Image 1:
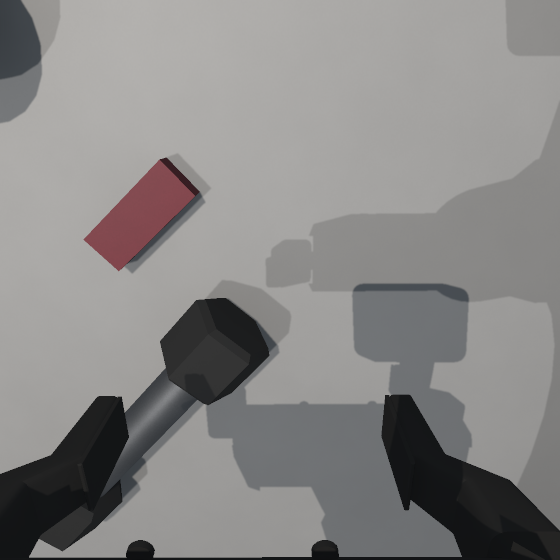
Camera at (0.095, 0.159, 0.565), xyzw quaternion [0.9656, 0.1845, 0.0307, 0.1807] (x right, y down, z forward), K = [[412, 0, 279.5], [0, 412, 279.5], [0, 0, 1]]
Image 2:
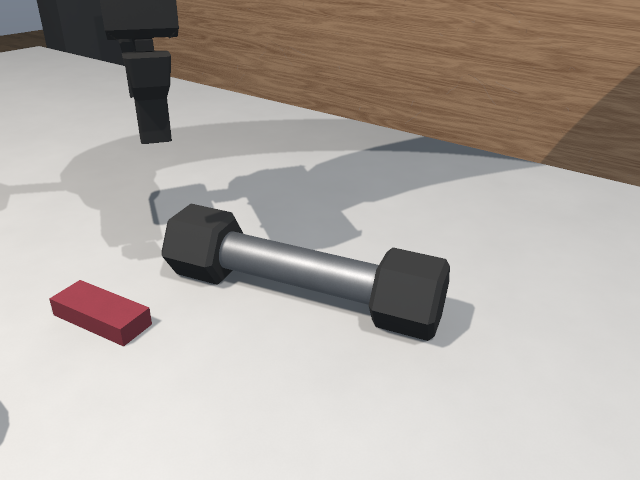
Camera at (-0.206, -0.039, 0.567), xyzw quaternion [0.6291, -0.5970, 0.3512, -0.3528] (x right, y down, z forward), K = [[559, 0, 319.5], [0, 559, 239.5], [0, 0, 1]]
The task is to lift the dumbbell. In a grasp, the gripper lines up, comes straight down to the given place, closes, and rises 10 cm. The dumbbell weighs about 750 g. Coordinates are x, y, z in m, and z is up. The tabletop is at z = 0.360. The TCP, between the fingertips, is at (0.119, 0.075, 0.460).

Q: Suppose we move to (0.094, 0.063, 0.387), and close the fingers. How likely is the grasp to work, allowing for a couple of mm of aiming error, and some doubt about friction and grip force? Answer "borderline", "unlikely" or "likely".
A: unlikely

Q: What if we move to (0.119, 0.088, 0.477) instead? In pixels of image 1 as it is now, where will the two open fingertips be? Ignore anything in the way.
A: (114, 424) and (420, 423)

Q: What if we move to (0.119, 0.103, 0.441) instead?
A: (166, 315) and (408, 313)
